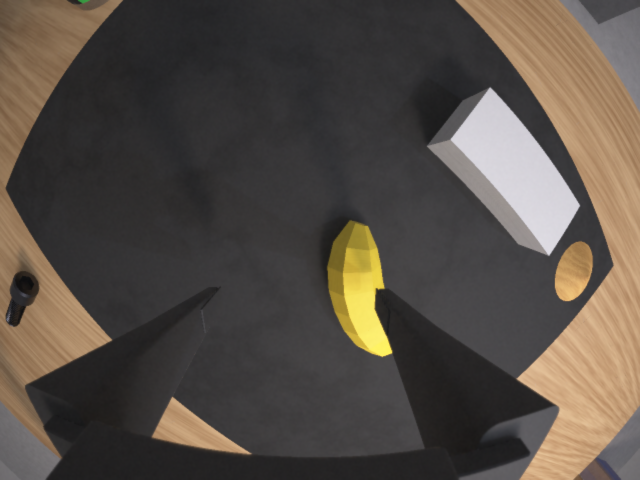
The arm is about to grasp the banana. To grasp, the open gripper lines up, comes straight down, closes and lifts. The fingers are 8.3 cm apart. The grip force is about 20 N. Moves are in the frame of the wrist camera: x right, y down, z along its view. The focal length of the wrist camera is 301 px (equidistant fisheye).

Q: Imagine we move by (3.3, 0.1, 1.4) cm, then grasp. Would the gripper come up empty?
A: Yes.

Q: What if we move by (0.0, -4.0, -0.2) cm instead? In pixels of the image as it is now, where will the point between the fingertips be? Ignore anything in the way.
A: (296, 222)

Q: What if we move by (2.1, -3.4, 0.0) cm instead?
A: (337, 235)

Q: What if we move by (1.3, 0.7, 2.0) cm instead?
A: (321, 303)

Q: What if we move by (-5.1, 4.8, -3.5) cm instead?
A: (190, 402)

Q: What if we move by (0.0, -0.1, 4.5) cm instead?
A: (302, 285)

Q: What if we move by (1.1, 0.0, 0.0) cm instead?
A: (317, 298)
